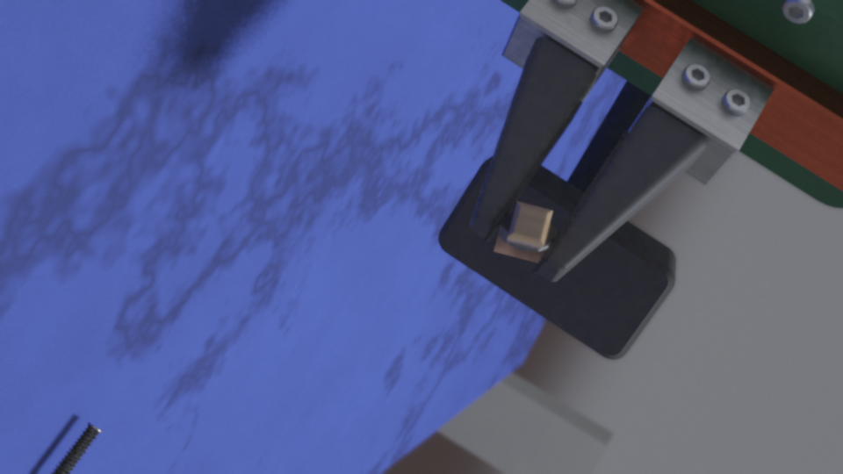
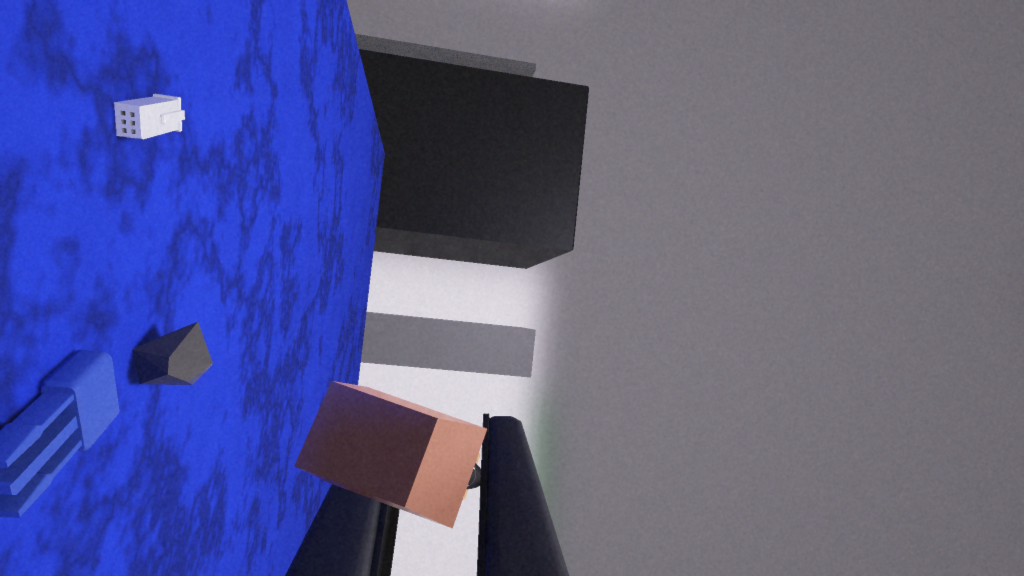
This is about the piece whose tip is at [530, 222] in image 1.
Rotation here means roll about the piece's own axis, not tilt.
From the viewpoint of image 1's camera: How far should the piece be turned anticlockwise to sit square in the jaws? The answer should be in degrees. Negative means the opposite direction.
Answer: -19
